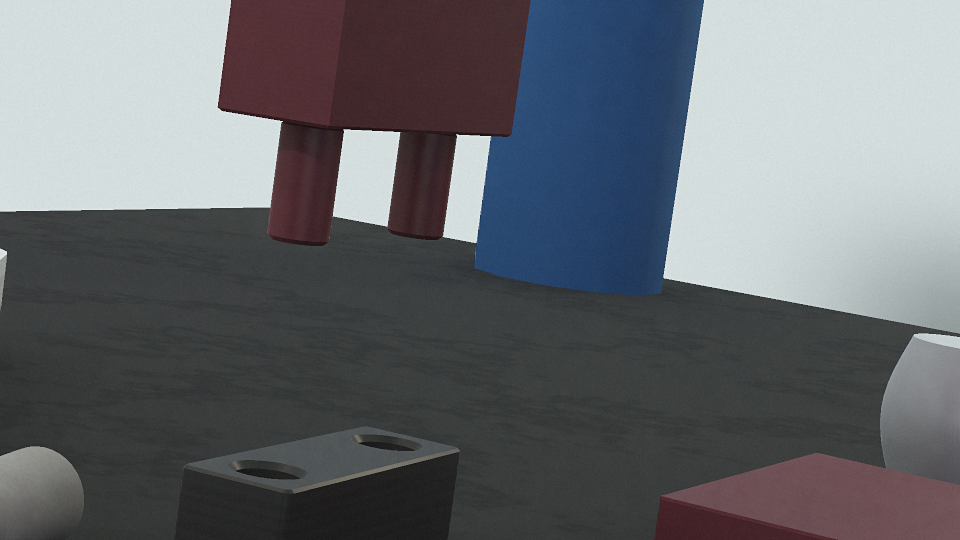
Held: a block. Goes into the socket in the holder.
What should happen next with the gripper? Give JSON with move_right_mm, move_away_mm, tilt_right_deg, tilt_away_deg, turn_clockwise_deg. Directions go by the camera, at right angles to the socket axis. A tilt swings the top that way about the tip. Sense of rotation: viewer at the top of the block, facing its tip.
{"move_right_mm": 0.1, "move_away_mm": -0.2, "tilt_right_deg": 0, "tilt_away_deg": 0, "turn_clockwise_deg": 0}
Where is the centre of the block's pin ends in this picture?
[359, 238]
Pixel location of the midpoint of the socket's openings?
[330, 455]
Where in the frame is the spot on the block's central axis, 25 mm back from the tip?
[384, 48]
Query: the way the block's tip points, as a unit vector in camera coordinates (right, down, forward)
[-0.14, 0.98, 0.11]
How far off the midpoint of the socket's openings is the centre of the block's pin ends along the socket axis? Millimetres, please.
29.0 mm
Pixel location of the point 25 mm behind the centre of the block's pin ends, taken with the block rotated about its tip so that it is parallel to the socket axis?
[384, 48]
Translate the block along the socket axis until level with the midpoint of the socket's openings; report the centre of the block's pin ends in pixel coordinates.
[330, 455]
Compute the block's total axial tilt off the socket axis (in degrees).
0.1°
